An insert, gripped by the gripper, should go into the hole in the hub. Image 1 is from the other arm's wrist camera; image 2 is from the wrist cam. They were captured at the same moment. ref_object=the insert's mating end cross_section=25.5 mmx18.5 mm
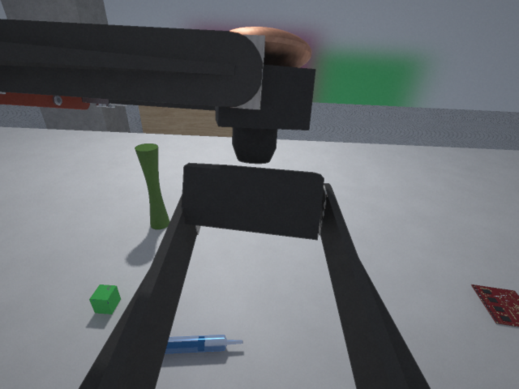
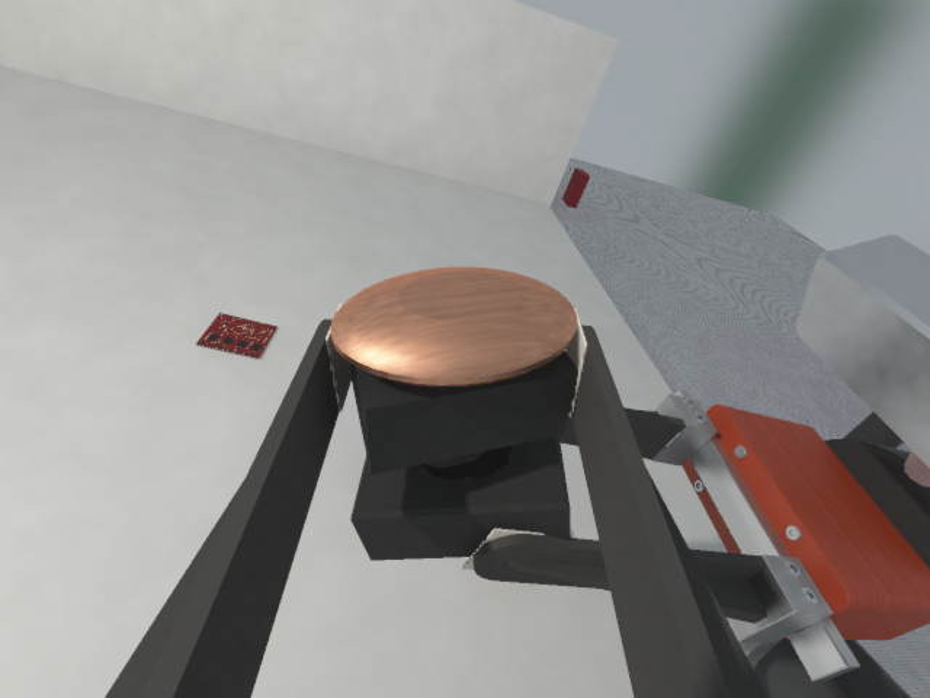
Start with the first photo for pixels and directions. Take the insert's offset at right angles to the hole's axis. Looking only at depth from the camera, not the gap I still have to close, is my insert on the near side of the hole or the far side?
It's on the far side.

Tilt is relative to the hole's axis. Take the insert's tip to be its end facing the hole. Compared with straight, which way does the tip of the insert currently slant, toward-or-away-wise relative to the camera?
Away from the camera

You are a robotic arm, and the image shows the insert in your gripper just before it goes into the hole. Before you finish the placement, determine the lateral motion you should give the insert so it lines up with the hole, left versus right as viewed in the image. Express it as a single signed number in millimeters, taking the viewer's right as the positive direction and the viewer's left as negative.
+1 mm

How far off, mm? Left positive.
1 mm

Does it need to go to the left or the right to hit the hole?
right

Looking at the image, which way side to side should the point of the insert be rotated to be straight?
Left
